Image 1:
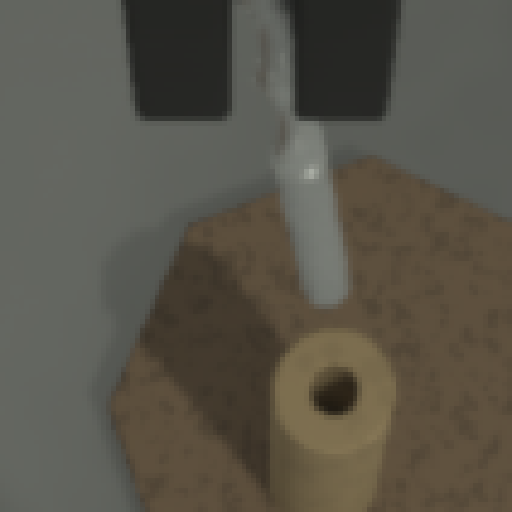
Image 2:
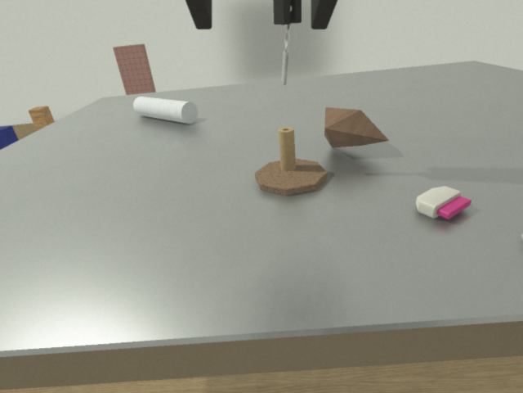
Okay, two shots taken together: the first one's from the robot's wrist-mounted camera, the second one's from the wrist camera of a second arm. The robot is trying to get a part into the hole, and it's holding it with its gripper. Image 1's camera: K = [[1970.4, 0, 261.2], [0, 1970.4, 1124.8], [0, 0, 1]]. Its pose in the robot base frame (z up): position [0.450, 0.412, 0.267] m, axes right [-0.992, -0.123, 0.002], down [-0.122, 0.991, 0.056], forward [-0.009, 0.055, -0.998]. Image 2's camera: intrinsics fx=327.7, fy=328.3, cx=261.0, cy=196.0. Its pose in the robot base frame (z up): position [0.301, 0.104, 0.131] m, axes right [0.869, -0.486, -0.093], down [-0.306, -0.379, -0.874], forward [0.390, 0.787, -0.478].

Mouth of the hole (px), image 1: (334, 389)
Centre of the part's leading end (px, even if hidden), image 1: (326, 285)
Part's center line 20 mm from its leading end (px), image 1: (304, 183)
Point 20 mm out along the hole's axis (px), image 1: (341, 327)
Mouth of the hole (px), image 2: (286, 129)
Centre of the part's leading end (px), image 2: (283, 84)
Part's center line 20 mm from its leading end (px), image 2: (285, 58)
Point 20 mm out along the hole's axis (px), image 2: (284, 106)
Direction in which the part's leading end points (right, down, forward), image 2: [-0.04, 0.89, 0.45]
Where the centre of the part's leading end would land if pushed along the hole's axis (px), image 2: (286, 128)
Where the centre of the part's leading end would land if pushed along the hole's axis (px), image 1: (315, 408)

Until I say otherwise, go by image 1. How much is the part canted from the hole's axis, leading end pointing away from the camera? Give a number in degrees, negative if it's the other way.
-2

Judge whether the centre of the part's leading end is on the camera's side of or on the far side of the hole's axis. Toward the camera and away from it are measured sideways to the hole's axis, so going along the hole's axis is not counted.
Camera's side

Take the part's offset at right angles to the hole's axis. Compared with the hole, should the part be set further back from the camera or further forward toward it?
Further back

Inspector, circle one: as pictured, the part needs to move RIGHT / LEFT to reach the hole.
Right

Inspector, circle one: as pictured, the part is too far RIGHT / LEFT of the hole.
Left

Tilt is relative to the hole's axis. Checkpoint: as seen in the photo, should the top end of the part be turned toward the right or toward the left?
right

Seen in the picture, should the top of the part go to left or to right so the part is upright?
right
